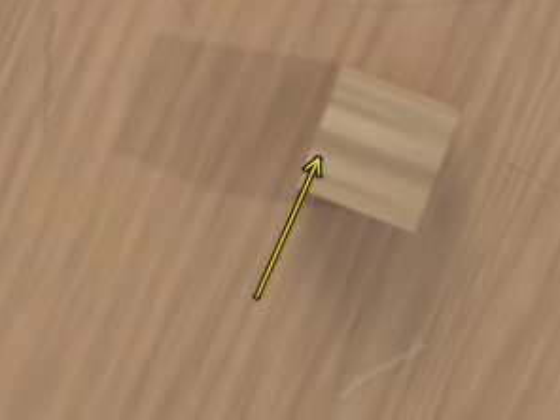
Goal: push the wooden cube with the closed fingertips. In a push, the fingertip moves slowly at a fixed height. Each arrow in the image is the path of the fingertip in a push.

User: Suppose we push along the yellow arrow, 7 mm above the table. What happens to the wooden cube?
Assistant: It slides, and turns clockwise by about 20° (seen from above).
